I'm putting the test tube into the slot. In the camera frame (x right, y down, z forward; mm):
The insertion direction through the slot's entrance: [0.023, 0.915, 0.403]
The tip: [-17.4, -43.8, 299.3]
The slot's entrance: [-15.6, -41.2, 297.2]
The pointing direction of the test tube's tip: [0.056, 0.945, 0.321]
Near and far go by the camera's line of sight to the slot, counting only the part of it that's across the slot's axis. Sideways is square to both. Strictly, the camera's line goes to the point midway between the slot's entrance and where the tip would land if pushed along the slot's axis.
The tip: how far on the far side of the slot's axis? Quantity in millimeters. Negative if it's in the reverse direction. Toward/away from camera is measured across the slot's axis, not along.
3
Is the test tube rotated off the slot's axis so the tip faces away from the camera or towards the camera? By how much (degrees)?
5° towards
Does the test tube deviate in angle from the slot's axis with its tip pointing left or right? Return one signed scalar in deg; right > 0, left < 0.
2
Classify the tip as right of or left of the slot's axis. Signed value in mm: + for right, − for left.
-2
